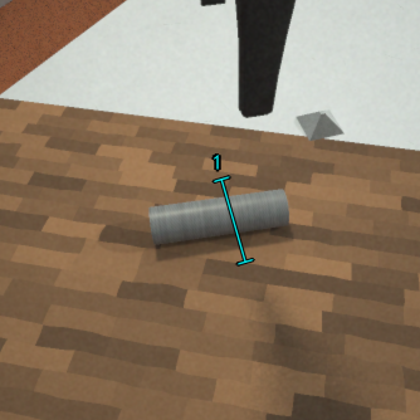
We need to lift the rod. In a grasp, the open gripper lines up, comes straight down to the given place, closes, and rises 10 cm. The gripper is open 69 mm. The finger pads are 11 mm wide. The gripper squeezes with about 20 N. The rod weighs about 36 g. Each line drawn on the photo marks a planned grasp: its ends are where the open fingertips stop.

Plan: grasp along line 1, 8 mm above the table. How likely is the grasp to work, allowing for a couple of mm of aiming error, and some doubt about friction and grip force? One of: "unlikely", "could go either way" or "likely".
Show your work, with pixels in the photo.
Open fingertips: (221, 179) and (245, 261)
Way in: clear.
The fingers overlap it by 16 mm from their tips.
Width at the pads: 24 mm
Once gripped, the pads press on it head-on.
Weight: about 36 g
Center of mass: (219, 216), 9 mm horizontally from the middle of where it's gripped
The pads can hold that.
Answer: likely
